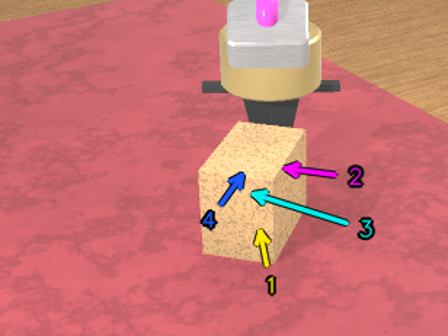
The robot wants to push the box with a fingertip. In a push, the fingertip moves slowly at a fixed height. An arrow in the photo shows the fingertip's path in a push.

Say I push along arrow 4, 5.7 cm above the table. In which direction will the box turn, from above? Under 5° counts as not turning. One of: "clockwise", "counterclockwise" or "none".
none
